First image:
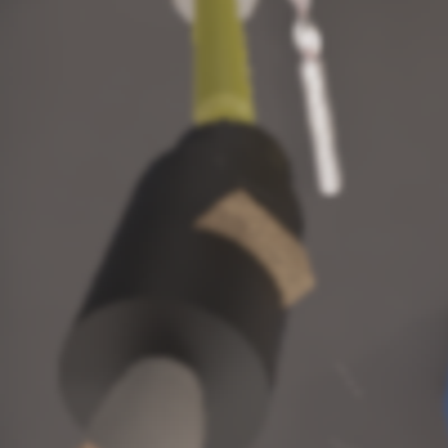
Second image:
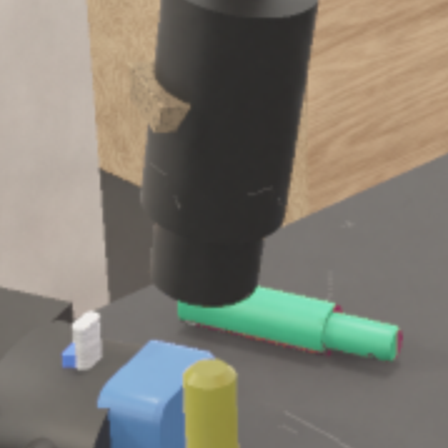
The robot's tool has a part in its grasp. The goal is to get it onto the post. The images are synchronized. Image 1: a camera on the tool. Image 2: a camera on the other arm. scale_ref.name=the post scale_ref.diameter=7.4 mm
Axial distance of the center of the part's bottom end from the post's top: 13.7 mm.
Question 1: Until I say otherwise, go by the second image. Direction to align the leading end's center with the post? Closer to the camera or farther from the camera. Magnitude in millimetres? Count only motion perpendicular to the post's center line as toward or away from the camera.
0.0 mm
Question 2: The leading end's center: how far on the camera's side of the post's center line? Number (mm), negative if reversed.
0.0
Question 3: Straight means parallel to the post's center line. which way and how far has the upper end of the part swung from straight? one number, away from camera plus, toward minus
-5°
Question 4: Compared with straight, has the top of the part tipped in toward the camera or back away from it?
It has tipped 5 degrees in toward the camera.
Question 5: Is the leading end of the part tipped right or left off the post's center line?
left
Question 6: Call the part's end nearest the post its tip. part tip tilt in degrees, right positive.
-8
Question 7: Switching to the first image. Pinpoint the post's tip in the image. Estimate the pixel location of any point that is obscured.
[225, 124]
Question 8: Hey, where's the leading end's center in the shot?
[230, 173]
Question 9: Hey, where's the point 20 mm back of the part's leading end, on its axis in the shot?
[203, 261]
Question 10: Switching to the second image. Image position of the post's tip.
[209, 367]
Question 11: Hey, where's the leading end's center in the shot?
[203, 278]
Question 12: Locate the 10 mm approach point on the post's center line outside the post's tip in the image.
[206, 303]
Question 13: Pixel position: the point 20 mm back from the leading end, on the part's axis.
[220, 145]
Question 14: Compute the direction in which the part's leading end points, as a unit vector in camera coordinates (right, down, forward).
[-0.15, 0.76, 0.63]
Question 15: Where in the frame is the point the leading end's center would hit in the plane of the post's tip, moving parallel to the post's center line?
[207, 367]
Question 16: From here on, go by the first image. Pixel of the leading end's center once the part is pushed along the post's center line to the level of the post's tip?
[226, 123]
